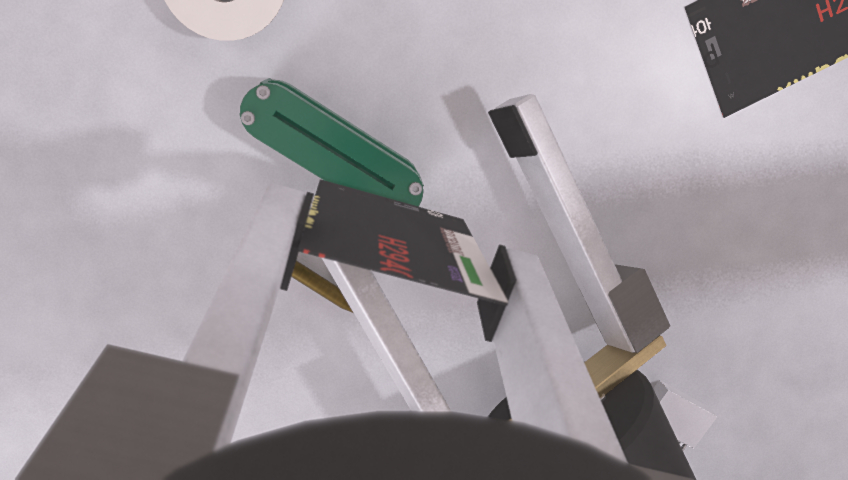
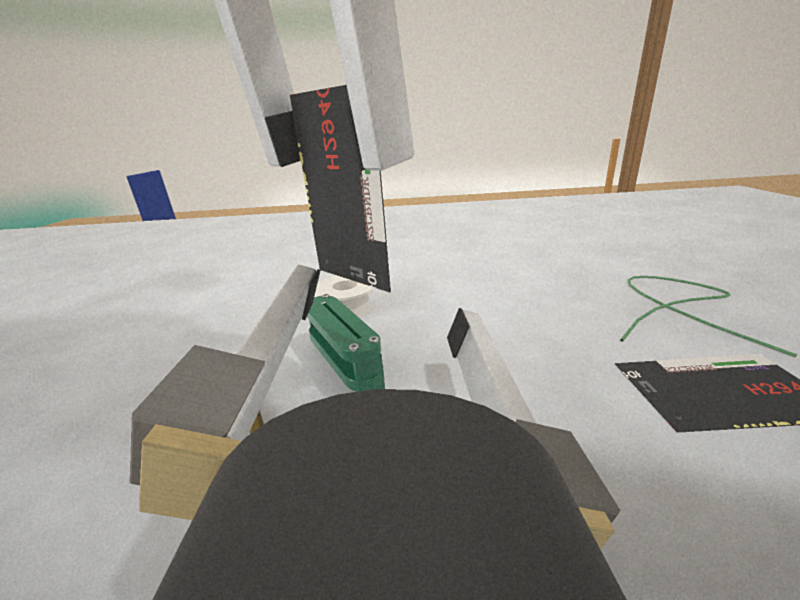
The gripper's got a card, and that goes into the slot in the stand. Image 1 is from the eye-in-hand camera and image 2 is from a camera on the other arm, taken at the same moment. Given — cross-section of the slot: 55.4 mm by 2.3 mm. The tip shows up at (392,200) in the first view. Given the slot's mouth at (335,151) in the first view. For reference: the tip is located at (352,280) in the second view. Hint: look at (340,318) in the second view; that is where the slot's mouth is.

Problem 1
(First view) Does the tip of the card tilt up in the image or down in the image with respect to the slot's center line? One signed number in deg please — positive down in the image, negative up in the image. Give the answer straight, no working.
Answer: 0

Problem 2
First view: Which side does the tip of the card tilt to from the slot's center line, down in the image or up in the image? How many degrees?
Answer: 0°

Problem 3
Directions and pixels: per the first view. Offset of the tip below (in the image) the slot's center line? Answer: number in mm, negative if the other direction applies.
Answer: 12.9

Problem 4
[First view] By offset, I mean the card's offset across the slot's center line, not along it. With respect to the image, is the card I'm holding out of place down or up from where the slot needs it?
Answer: down

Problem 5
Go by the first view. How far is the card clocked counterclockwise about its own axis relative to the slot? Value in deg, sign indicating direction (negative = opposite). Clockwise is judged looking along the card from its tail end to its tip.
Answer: 17

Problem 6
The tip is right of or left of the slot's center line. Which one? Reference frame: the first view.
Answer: right

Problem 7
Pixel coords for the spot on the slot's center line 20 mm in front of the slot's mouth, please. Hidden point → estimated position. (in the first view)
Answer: (333,159)

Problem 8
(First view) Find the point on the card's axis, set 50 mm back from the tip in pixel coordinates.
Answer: (398,238)

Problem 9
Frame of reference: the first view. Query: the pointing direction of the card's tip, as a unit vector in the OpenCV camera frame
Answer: [-0.08, -0.27, 0.96]

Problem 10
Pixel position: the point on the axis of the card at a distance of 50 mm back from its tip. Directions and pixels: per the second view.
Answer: (338,178)

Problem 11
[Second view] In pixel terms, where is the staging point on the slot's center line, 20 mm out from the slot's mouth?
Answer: (335,288)

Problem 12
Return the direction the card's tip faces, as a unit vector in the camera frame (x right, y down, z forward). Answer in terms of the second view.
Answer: [0.07, 0.90, 0.43]

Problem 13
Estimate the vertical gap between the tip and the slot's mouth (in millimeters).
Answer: 32.9 mm

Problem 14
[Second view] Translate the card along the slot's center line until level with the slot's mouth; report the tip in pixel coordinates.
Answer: (359,335)

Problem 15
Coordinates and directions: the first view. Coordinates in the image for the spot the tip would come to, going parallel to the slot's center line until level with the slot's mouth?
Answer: (389,182)

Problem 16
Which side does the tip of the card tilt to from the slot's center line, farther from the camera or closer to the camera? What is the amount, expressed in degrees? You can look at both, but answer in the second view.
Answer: 0°

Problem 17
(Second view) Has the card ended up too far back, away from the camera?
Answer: No

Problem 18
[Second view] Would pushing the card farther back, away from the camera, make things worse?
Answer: No
